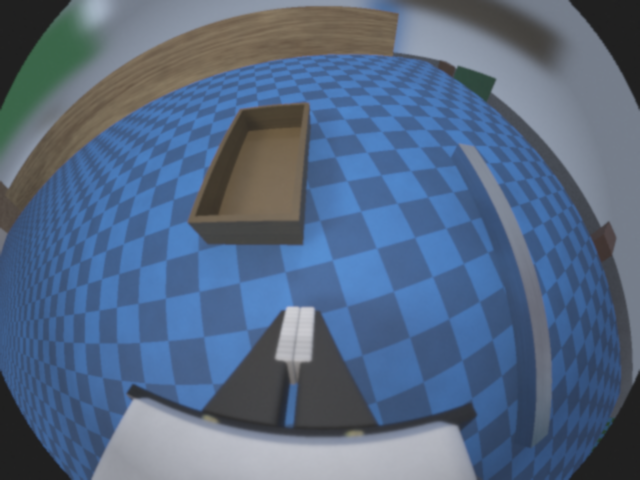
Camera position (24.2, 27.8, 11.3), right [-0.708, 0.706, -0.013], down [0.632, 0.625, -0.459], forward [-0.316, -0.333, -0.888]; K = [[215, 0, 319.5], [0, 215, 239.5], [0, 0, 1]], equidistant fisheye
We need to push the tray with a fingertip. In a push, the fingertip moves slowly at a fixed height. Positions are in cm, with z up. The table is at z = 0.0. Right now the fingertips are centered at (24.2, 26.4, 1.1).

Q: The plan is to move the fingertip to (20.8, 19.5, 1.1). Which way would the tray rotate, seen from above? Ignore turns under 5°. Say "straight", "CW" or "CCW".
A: straight

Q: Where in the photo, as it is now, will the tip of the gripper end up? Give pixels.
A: (265, 197)
